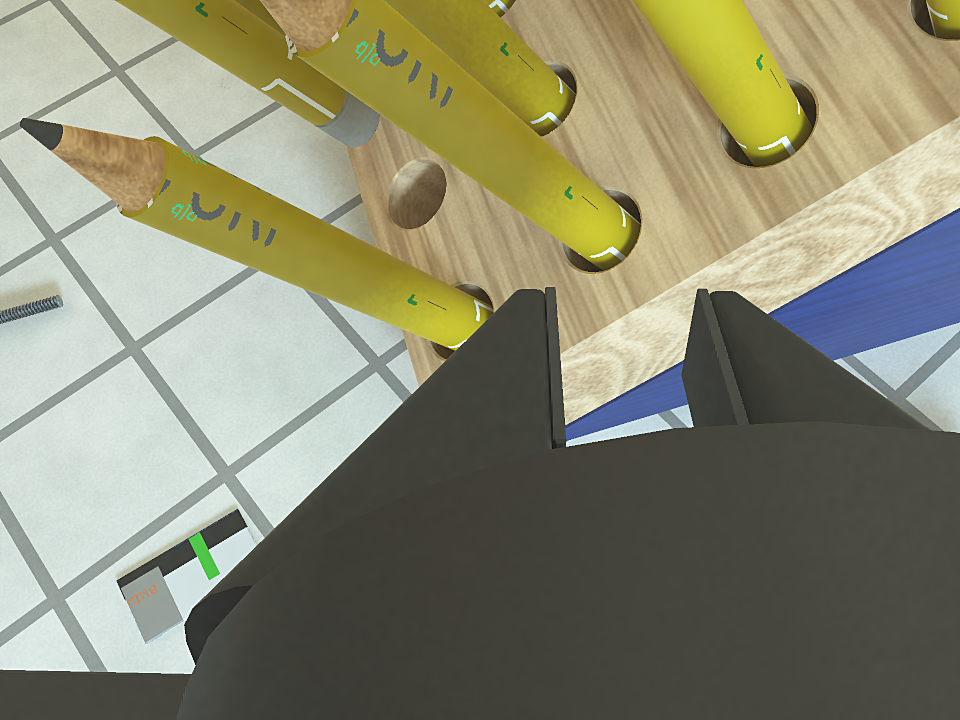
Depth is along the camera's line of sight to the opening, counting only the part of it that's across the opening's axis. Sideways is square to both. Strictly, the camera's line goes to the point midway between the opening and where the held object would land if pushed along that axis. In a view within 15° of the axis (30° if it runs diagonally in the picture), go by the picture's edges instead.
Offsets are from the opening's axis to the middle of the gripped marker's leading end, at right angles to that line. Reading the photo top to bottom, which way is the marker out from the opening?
Toward the top
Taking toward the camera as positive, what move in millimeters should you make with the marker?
18.5 mm
